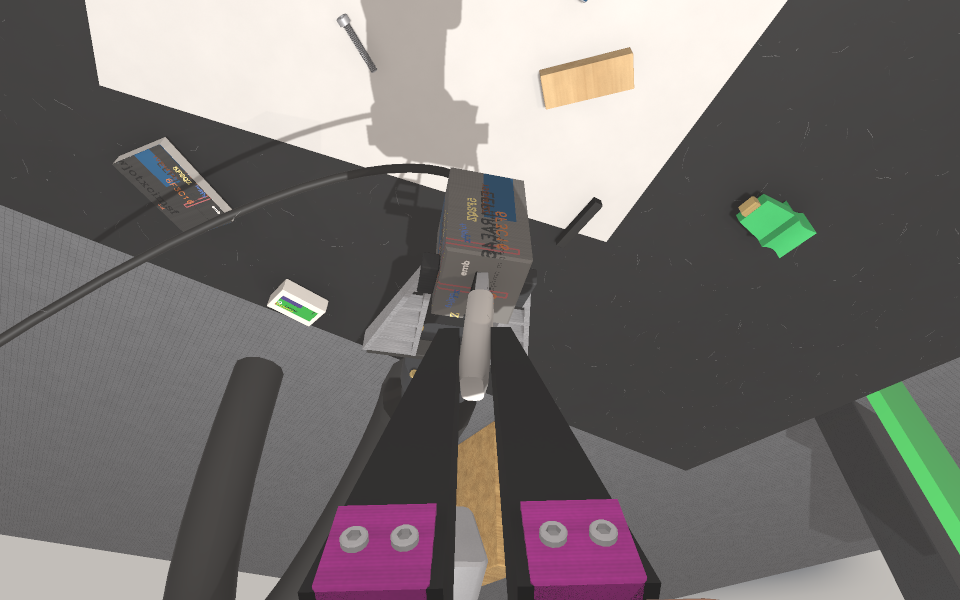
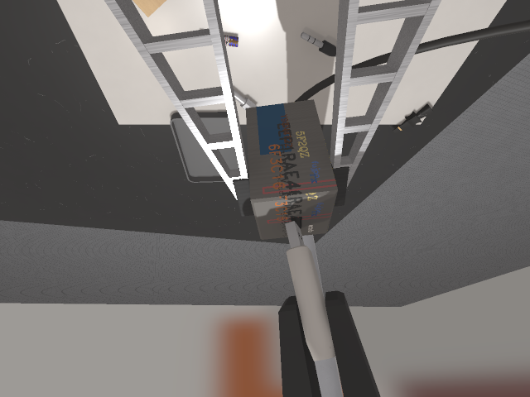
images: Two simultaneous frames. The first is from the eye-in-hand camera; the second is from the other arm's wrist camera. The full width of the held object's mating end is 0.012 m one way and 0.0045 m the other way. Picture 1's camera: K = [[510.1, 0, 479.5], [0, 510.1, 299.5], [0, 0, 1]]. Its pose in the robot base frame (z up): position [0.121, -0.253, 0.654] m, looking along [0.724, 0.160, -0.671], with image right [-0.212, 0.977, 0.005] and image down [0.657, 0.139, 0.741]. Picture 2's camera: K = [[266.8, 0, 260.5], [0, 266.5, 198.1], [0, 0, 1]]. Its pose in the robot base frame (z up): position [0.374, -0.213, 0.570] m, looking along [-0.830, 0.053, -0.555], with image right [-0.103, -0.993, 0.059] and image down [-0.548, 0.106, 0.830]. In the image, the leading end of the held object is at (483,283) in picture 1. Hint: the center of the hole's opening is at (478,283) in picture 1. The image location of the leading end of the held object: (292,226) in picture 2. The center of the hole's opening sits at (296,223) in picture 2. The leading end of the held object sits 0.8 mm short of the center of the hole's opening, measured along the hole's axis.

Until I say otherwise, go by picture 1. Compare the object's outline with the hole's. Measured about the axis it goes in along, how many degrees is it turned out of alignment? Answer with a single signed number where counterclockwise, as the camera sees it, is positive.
+15 degrees

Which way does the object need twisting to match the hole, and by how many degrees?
Clockwise, 15°

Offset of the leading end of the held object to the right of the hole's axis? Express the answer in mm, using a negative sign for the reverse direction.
+2.0

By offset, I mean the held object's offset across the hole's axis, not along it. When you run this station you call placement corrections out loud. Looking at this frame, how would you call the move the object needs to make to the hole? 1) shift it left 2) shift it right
1

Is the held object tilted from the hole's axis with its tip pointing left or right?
Right

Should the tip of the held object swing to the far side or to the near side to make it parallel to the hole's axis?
Near side

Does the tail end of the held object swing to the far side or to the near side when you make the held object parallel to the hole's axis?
Far side
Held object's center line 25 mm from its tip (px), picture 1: (478,328)
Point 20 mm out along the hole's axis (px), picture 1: (478,321)
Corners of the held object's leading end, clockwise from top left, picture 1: (477,272), (488,272), (489,295), (478,295)
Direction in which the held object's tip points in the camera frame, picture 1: [0.07, -0.66, 0.75]
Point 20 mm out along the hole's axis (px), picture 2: (303,266)
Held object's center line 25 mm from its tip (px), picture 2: (306,280)
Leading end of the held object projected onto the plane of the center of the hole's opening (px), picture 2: (292,224)
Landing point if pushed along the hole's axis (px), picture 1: (483,282)

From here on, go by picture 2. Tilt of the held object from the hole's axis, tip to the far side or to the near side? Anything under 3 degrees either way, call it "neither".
Near side

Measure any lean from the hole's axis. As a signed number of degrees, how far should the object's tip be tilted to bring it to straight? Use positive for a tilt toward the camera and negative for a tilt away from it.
-4°
